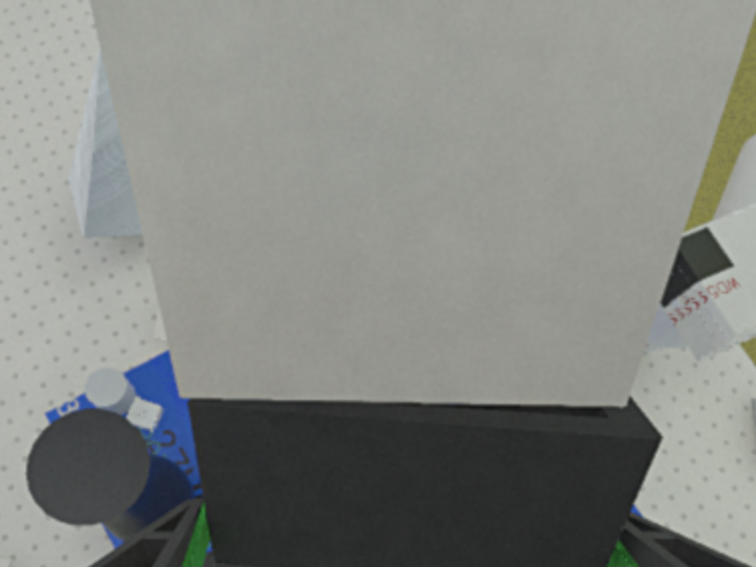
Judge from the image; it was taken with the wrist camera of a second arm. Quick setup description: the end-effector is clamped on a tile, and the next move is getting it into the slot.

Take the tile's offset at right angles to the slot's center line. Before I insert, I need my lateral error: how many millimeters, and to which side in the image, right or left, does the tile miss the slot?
3 mm, left
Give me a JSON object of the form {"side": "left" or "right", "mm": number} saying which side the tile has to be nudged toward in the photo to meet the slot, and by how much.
{"side": "right", "mm": 3}
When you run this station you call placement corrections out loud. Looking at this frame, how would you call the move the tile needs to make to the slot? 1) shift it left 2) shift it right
2
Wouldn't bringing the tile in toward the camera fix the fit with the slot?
No
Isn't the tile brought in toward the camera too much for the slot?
Yes
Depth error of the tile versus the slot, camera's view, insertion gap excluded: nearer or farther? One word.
nearer
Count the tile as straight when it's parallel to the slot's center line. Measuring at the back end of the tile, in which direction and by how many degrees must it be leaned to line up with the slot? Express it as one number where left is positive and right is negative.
-2.5°
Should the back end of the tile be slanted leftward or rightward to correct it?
It should be slanted rightward.
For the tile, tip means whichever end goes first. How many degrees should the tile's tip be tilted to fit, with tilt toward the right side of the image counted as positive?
-2.5°
